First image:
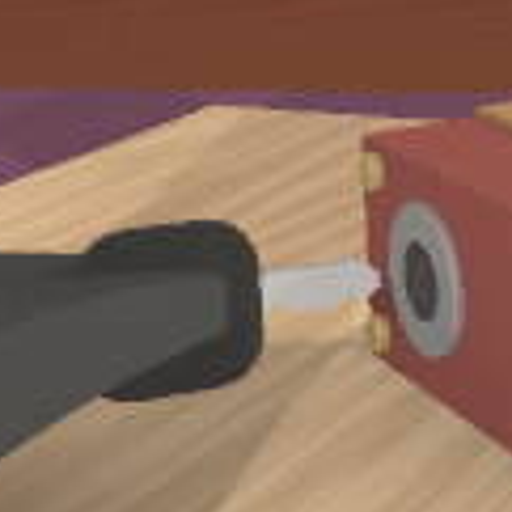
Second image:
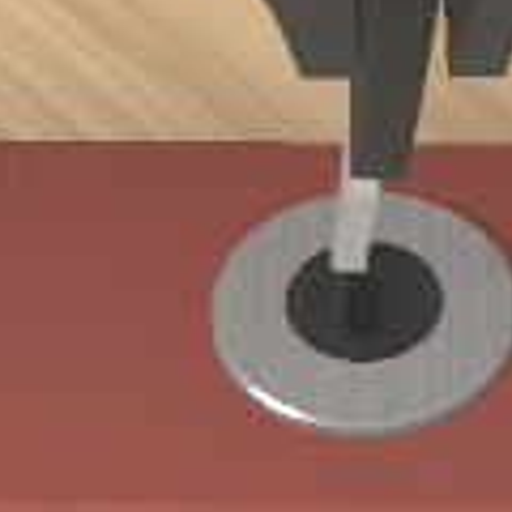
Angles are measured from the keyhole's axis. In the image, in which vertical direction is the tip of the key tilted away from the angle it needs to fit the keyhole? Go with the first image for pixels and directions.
Down
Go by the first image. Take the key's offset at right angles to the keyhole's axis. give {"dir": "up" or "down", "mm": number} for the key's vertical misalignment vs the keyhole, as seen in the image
{"dir": "up", "mm": 1.9}
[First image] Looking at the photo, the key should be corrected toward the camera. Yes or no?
No
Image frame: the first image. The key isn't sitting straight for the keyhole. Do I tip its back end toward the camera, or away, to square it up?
Toward
